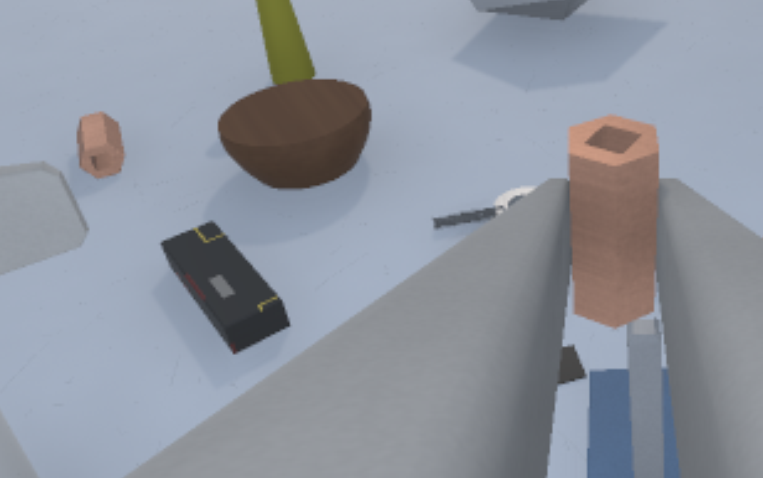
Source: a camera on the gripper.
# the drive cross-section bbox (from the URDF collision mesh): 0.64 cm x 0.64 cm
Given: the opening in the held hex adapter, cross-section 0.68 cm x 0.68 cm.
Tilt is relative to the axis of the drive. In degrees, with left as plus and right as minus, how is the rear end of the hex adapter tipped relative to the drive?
-2.5°
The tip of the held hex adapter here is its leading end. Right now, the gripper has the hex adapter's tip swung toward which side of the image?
Left
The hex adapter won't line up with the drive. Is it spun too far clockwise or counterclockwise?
It's spun 28.0° too far clockwise.
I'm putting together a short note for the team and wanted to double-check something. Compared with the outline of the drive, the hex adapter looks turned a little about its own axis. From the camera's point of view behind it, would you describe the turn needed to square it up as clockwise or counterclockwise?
Counterclockwise
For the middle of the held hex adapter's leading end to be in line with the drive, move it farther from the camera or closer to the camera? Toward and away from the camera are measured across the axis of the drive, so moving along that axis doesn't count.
farther
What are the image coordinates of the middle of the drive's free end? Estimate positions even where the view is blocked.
(643, 326)
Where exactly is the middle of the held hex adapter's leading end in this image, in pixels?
(613, 298)
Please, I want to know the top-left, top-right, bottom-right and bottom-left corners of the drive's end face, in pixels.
(629, 317), (657, 316), (658, 336), (629, 337)
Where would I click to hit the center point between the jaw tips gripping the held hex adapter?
(613, 219)
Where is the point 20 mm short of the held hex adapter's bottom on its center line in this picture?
(613, 204)
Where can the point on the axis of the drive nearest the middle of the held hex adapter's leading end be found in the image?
(642, 278)
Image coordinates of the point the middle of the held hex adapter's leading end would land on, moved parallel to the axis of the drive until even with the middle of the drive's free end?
(616, 347)
